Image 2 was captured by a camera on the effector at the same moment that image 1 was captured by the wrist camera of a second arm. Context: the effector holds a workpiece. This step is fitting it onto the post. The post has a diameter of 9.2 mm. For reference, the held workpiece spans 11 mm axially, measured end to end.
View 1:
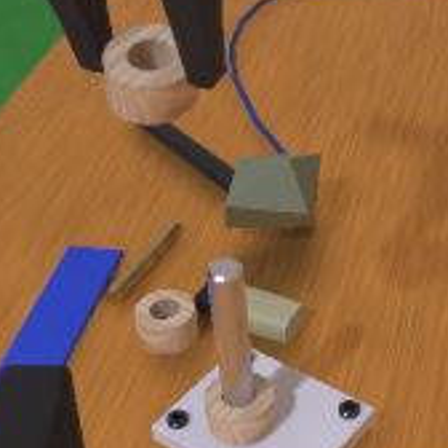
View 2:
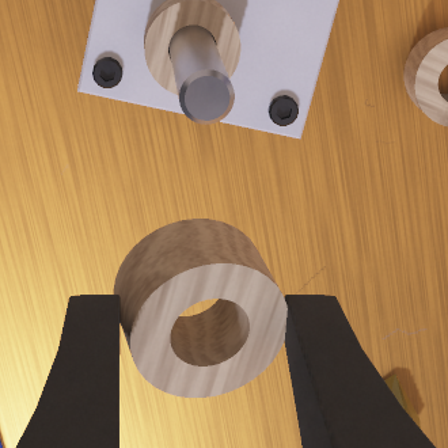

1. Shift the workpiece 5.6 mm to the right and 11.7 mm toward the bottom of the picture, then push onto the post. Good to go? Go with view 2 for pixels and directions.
Not yet. That move goes the wrong way. Tilt the workpiece's tail end 11° to the left and 11° toward the top of the picture, pivoting on its leading end. Move the workpiece 5.6 mm to the right and 11.7 mm toward the top of the picture. Then slide it straight on.
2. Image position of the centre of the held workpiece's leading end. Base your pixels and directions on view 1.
(152, 93)
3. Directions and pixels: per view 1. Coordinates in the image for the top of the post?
(224, 267)
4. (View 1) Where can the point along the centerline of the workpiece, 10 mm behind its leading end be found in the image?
(150, 57)
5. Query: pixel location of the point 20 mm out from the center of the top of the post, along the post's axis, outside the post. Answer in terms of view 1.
(216, 200)
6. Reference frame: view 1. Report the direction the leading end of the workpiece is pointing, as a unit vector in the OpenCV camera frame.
[-0.05, 0.47, 0.88]
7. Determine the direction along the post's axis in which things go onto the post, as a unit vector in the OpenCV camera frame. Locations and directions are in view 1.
[0.05, 0.68, 0.73]
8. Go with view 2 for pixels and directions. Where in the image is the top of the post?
(207, 98)
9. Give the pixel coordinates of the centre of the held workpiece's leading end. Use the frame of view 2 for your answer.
(188, 284)
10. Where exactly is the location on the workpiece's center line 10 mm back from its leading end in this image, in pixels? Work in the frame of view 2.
(208, 329)
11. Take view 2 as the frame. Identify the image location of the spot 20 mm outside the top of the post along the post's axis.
(215, 127)
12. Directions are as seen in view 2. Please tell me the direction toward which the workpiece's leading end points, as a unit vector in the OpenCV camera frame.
[-0.19, -0.54, 0.82]
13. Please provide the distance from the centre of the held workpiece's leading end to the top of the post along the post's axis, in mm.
54.2
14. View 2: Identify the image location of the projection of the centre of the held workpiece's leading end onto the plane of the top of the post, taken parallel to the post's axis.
(172, 167)
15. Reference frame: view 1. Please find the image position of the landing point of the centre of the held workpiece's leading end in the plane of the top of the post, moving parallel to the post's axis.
(181, 291)
